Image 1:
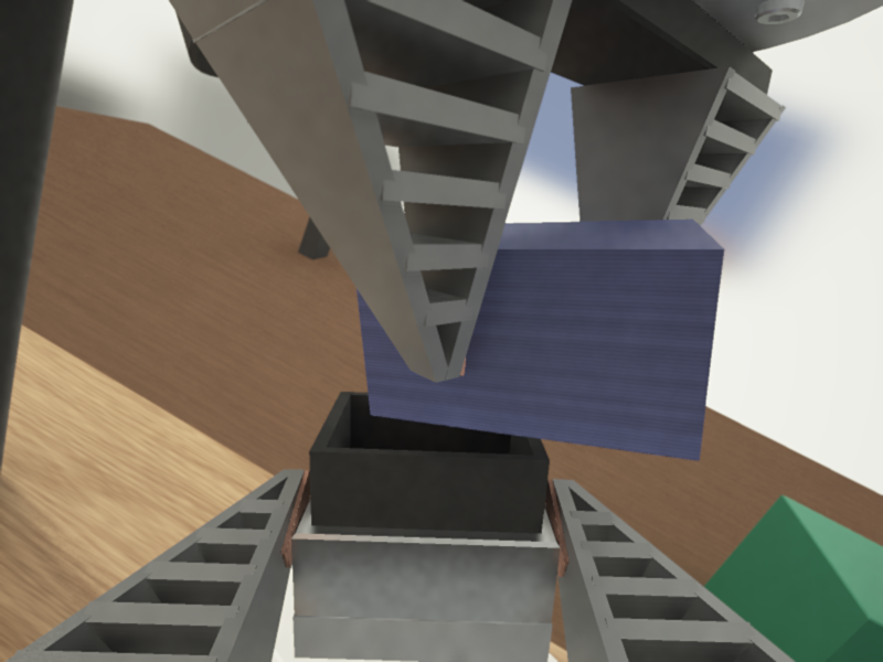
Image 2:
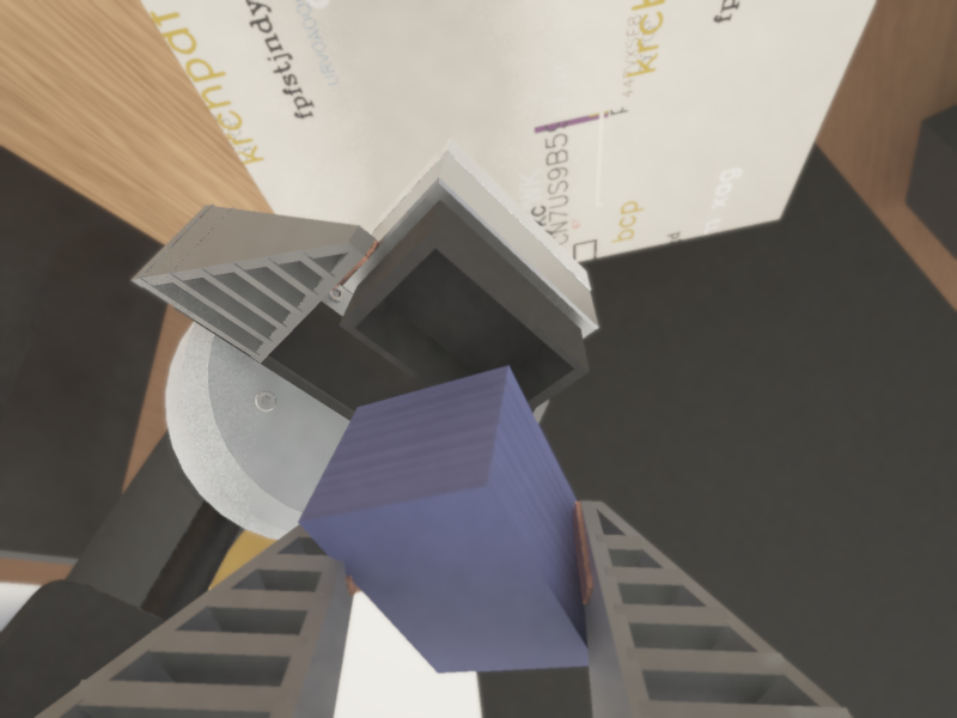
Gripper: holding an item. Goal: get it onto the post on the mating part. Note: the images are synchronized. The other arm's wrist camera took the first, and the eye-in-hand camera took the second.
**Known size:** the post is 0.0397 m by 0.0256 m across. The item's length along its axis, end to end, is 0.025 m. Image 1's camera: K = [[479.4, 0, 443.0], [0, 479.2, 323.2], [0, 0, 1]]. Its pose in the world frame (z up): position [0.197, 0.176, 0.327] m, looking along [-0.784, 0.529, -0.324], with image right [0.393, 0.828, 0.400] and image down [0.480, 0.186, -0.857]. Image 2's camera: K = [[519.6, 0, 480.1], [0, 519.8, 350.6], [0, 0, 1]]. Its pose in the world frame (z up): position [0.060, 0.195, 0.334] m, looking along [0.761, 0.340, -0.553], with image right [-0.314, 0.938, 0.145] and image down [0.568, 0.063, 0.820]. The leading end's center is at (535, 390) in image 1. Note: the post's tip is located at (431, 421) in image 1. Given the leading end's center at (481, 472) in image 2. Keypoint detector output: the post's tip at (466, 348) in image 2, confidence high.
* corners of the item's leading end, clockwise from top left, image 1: (370, 416), (441, 348), (678, 367), (699, 462)
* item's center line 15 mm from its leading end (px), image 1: (535, 299)
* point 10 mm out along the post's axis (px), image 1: (433, 372)
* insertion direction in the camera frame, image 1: [-0.04, 0.97, 0.25]
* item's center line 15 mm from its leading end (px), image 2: (468, 541)
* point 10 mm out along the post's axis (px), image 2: (462, 384)
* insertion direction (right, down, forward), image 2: [0.04, -0.60, 0.80]
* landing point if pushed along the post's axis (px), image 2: (484, 426)
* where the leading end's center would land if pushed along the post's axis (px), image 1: (528, 457)

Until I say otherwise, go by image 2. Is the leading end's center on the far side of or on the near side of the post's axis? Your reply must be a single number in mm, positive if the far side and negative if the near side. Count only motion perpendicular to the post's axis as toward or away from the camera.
20

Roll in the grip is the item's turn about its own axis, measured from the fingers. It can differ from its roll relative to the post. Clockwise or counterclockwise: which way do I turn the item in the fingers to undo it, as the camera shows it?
clockwise

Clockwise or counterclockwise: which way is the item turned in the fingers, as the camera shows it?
counterclockwise

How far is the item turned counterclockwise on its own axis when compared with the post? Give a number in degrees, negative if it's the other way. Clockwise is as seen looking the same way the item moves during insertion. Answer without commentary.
-21

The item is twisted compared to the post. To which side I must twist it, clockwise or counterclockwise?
Counterclockwise

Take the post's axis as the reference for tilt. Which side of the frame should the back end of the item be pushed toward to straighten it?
Right

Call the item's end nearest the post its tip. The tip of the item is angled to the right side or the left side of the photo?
It is angled to the right side.

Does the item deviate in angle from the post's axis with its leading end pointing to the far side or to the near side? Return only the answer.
far side

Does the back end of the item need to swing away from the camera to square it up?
Yes

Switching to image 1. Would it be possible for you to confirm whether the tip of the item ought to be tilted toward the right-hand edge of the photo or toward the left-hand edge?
It ought to be tilted toward the left-hand edge.

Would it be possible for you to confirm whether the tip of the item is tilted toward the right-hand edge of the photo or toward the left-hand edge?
It is tilted toward the right-hand edge.
